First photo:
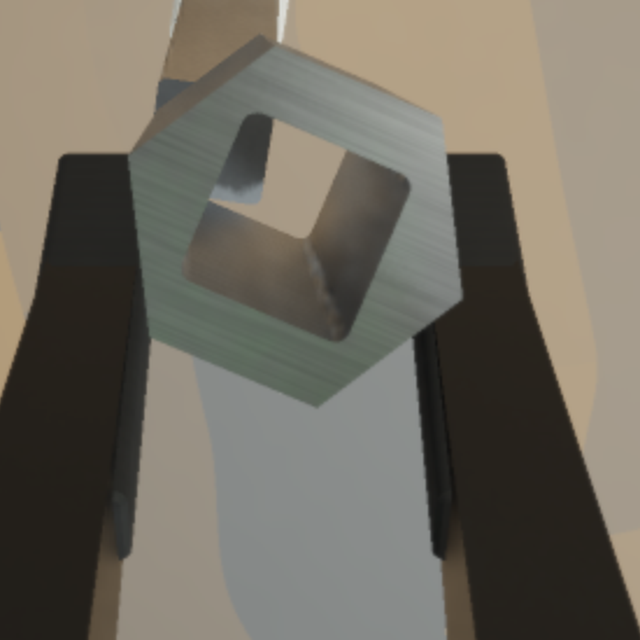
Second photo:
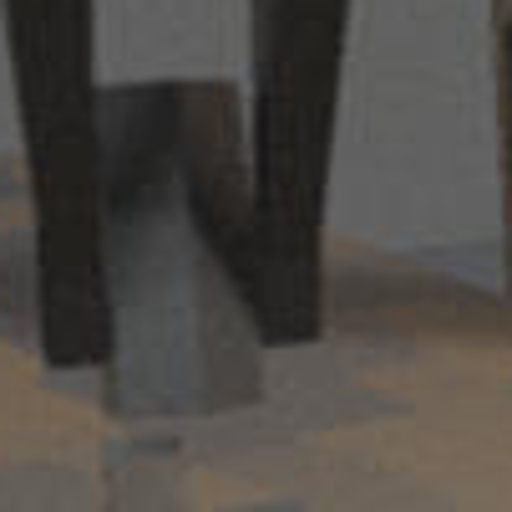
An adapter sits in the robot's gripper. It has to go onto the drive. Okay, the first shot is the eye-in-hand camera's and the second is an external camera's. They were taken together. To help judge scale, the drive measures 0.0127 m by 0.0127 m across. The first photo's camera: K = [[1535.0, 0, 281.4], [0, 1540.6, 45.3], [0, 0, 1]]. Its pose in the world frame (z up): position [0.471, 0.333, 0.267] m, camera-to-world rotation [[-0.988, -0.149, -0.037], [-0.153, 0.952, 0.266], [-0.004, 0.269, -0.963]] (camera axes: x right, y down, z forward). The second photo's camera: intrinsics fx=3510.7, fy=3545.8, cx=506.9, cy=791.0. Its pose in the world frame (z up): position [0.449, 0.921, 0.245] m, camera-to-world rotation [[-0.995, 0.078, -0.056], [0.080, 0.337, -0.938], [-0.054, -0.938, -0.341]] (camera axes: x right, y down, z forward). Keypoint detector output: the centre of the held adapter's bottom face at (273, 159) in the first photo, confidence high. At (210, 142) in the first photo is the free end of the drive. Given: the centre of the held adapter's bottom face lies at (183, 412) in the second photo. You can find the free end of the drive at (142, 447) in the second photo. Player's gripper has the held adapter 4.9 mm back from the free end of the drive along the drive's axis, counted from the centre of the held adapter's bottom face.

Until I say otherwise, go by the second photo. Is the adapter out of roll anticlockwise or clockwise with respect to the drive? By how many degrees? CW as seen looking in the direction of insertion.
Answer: Clockwise, 14.8°

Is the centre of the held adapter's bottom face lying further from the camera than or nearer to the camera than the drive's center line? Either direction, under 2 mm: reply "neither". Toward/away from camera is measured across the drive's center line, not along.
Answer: neither

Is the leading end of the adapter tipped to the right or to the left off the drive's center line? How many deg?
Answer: Left, 0.7°

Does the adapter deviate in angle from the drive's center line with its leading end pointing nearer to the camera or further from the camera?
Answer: Nearer

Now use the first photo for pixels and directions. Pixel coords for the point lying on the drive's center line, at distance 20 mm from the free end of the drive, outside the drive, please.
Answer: (199, 212)

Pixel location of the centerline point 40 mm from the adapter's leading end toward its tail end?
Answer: (290, 210)

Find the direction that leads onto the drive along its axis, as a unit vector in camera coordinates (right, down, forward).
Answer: [0.00, -0.27, 0.96]

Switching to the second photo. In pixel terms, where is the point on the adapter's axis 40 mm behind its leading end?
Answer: (163, 148)

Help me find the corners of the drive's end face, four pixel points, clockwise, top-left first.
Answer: (102, 440), (183, 434), (183, 455), (100, 461)

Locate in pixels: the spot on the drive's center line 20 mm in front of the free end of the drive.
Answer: (130, 319)

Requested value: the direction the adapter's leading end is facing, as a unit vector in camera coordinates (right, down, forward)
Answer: [0.07, 0.99, 0.10]

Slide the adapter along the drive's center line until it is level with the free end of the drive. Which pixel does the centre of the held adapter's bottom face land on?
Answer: (186, 443)

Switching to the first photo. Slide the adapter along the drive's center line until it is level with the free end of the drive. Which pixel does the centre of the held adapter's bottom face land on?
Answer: (274, 143)

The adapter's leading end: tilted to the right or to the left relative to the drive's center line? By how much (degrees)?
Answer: Left, 1.1°
